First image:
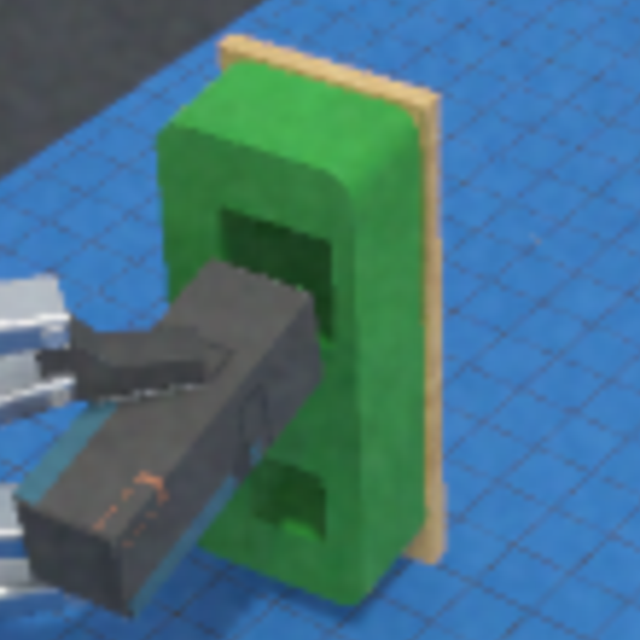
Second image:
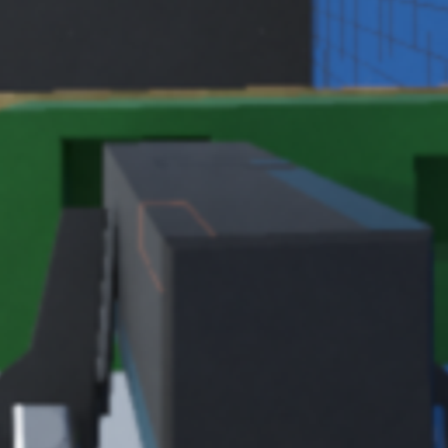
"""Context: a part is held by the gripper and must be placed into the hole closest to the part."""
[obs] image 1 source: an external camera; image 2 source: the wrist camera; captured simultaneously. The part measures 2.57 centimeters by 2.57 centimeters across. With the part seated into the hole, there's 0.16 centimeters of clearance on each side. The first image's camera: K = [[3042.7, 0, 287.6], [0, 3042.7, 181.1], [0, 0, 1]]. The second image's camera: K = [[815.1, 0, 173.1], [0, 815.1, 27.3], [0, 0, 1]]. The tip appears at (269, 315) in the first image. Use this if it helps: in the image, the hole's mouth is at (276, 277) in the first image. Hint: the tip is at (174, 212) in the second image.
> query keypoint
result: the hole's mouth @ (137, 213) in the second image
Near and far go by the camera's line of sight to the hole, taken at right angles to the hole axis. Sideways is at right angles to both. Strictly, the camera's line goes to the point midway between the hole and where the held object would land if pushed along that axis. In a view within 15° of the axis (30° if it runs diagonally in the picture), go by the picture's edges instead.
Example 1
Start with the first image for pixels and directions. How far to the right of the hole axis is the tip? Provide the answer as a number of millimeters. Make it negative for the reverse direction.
4.9
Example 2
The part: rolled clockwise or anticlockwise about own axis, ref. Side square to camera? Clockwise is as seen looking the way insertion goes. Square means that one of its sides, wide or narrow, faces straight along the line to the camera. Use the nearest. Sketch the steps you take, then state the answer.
Across its tip, its midline runs from (223, 298) to (316, 332)
Square to the camera, that would run from (226, 280) to (312, 350)
So it's rolled about 32° anticlockwise
Answer: anticlockwise
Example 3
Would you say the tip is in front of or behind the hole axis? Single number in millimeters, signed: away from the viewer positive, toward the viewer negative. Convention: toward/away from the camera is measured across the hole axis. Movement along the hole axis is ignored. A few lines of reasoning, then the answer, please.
Tip at (269, 315), hole at (276, 277)
Gap along the axis ≈ 4.6 mm
Pushed straight in, it lands at (280, 304)
Its miss has a component of 15.8 px away from the viewer
Scale that way ≈ 3.09 px/mm
Offset = 15.8 / 3.09 = 5.1 mm
Answer: 5.1
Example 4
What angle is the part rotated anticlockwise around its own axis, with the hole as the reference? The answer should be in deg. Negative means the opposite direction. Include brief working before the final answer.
Across its tip, its midline runs from (223, 298) to (316, 332)
Matched to the hole, that would run from (223, 299) to (316, 332)
So it's rolled about 1° clockwise
Answer: -1
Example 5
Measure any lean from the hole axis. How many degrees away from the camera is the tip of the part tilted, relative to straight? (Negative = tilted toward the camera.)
-7°
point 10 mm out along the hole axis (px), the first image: (251, 301)
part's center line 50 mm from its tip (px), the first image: (143, 471)
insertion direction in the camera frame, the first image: [0.52, -0.50, 0.69]
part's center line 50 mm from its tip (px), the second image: (236, 292)
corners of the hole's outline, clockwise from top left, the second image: (59, 137), (212, 135), (215, 289), (61, 292)
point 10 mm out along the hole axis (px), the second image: (134, 224)
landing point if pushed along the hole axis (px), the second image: (174, 207)
